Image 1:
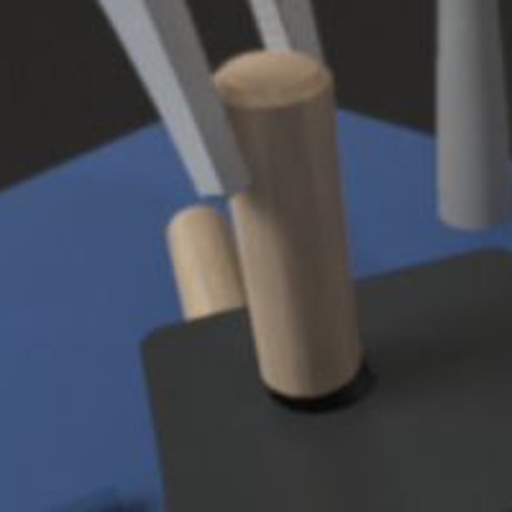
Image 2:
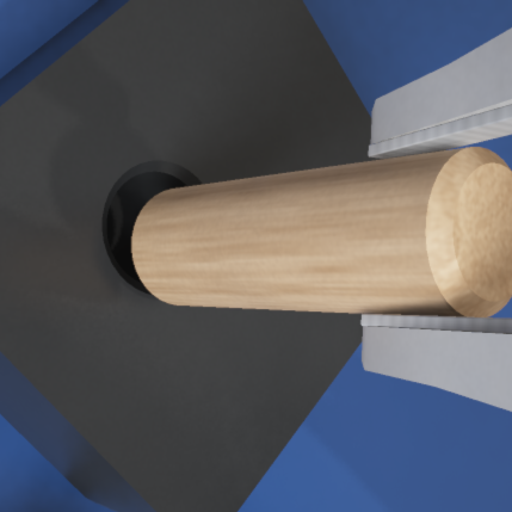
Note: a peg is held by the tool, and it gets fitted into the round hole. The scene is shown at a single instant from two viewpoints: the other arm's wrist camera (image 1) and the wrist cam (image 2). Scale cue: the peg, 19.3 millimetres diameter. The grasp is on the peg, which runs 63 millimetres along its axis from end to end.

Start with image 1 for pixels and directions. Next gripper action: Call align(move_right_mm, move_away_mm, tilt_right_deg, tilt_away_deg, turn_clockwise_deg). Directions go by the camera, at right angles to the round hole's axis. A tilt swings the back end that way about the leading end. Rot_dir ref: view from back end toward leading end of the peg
align(2.0, 2.7, -1, 2, 0)

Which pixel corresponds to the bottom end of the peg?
(312, 370)

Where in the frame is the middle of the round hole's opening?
(323, 375)

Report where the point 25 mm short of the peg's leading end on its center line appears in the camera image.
(297, 266)

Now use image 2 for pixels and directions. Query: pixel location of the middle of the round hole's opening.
(163, 228)

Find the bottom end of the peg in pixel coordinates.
(175, 247)

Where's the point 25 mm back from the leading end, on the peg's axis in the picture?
(273, 242)

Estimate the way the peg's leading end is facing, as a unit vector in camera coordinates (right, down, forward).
[-0.66, -0.02, 0.75]

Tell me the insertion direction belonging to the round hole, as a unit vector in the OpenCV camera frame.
[-0.63, -0.01, 0.77]

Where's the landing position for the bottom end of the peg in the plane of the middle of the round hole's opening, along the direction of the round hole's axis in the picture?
(162, 248)

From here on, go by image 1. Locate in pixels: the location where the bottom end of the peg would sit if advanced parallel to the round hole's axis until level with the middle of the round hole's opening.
(314, 385)
